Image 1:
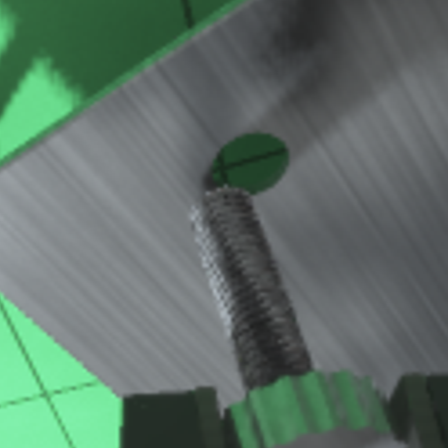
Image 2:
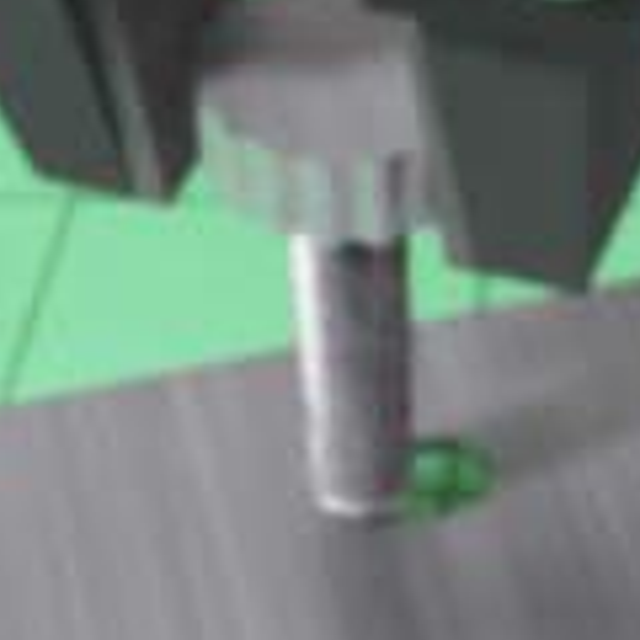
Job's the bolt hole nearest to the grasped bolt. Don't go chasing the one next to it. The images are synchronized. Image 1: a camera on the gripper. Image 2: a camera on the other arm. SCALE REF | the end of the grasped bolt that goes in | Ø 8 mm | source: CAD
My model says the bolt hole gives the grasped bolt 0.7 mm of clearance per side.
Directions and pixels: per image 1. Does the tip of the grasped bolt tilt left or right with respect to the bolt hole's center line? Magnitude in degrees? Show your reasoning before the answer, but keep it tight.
Tip at (220, 209)
30 mm back along its center line: (287, 405)
If it were straight, that would be at (260, 394)
The difference has a component of 23.9 px right
At about 9.66 px/mm, that's 23.9 / 9.66 = 2.5 mm
Its tail end leans asin(2.5 / 30) = 5° that way, so its tip points left
=> 5° left

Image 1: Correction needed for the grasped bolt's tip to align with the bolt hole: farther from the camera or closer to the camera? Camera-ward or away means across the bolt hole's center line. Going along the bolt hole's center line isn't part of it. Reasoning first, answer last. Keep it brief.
Image 1: tip at (220, 209), bolt hole at (250, 165)
Image 2: tip at (361, 475), bolt hole at (432, 477)
Let g be the gap along the axis, d the offset away from image 1's camera, and s the offset to the right in image 1
s ≈ -4.6 mm
In image 1 it looks 3.9 mm out along the axis: 0.64 g + 0.77 d + 0.02 s = 3.9
In image 2 it looks 0.7 mm out along the axis: 0.74 g - 0.66 d - 0.12 s = 0.7
Solving: g = 2.8 mm, d = 2.9 mm
=> Closer

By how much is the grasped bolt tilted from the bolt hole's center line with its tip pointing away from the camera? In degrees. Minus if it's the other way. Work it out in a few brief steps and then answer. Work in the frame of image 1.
If it were straight, the grasped bolt would be seen about 41° from end-on
It's seen about 48° from end-on
Its tail end leans 48 - 41 = 7° farther from the camera, so its tip points closer to the camera
=> -7

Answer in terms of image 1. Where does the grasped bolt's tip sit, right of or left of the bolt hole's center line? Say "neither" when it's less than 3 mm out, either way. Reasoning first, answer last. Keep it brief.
Tip at (220, 209), bolt hole at (250, 165)
Gap along the axis ≈ 2.8 mm
Pushed straight in, it lands at (217, 194)
Its miss has a component of 38.7 px left
Scale that way ≈ 8.4 px/mm
Offset = 38.7 / 8.4 = 4.6 mm
=> Left
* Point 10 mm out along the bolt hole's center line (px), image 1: (264, 219)
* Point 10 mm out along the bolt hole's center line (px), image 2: (420, 374)
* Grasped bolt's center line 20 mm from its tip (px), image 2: (352, 281)
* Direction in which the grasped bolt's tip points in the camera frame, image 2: [-0.08, 0.66, 0.75]
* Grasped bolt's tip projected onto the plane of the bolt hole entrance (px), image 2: (365, 503)

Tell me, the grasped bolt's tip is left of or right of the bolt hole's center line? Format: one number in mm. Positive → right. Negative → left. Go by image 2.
-5.1

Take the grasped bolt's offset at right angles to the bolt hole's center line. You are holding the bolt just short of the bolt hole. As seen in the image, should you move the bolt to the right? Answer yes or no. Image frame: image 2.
Yes
